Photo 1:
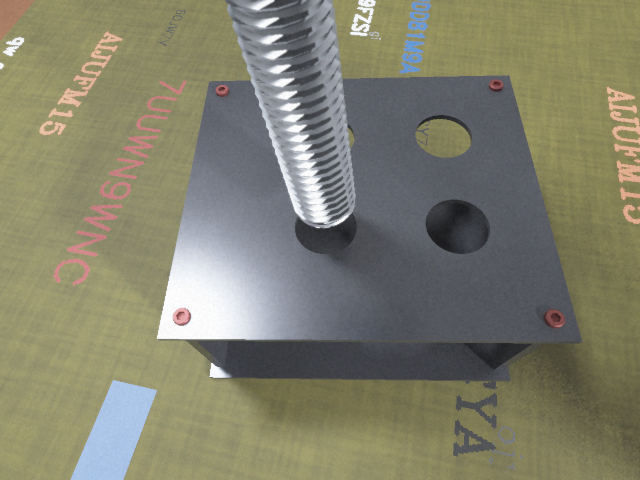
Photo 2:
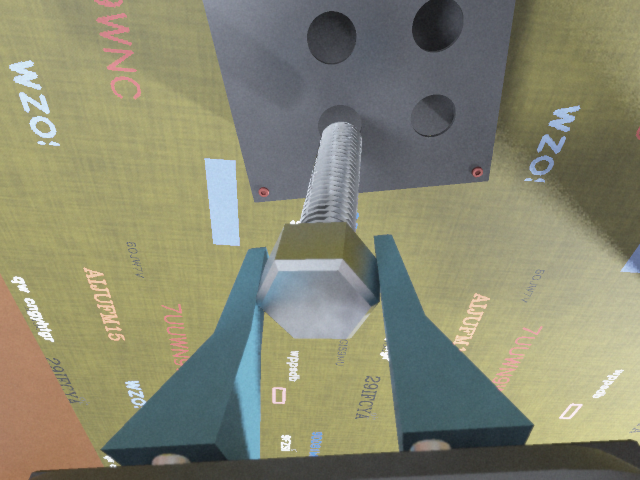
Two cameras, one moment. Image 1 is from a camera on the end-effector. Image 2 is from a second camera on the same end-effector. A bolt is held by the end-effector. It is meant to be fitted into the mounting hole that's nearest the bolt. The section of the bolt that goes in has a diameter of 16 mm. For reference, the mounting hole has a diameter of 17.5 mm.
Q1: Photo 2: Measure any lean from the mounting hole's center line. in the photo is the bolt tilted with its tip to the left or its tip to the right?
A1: right
